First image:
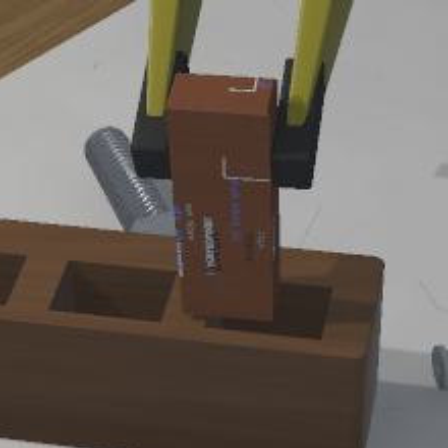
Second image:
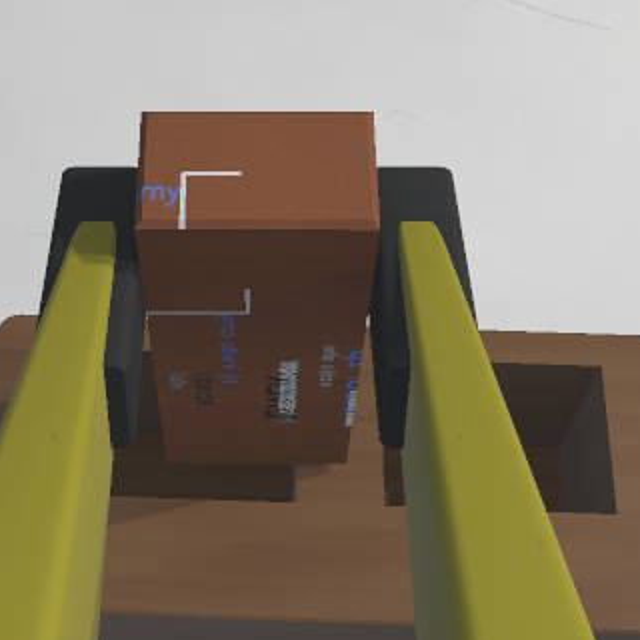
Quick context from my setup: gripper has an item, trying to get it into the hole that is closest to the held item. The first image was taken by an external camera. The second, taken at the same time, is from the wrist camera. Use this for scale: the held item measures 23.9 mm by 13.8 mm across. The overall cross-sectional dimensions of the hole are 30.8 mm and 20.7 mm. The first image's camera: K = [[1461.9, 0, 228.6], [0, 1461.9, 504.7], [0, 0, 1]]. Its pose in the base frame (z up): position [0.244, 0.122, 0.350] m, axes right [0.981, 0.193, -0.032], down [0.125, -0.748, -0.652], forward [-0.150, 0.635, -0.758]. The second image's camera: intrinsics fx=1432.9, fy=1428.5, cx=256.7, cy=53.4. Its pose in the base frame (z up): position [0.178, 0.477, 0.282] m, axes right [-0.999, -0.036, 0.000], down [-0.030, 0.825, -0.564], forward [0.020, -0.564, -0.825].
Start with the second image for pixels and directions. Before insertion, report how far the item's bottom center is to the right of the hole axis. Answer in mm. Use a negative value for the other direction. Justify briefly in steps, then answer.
Bottom at [256, 415], hole at [184, 423]
Gap along the axis ≈ 1.4 mm
Pushed straight in, it lands at [256, 419]
Its miss has a component of 72.0 px to the right
Scale that way ≈ 7.31 px/mm
Offset = 72.0 / 7.31 = 9.8 mm
So: 9.8
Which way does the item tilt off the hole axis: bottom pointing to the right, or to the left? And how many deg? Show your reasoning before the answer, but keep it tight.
Bottom at [256, 415]
50 mm back along its center line: [257, 238]
If it were straight, that would be at [256, 250]
The difference has a component of 1.4 px to the right
At about 9.28 px/mm, that's 1.4 / 9.28 = 0.2 mm
Its back end leans asin(0.2 / 50) = 0° that way
So: 0°
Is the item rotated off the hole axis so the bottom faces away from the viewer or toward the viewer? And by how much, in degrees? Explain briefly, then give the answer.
Bottom at [256, 415]
50 mm back along its center line: [257, 238]
If it were straight, that would be at [256, 250]
The difference has a component of 11.9 px away from the viewer
At about 8.34 px/mm, that's 11.9 / 8.34 = 1.4 mm
Its back end leans asin(1.4 / 50) = 2° that way, so its bottom points toward the viewer
So: toward, 2°
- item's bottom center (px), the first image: [232, 301]
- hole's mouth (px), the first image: [269, 307]
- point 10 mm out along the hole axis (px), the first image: [268, 278]
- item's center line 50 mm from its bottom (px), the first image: [224, 145]
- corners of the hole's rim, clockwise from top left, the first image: [220, 275], [333, 287], [321, 340], [204, 327]
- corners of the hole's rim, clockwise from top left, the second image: [80, 348], [298, 355], [295, 502], [64, 494]
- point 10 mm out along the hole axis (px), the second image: [181, 396]
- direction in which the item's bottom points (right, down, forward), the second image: [0.00, 0.59, 0.81]
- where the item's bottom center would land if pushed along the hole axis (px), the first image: [232, 305]
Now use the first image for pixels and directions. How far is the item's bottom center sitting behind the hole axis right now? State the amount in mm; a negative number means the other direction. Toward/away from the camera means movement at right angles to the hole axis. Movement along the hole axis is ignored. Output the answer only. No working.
1.1
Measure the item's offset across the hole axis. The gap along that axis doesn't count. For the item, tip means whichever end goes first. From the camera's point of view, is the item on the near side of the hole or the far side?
The far side.
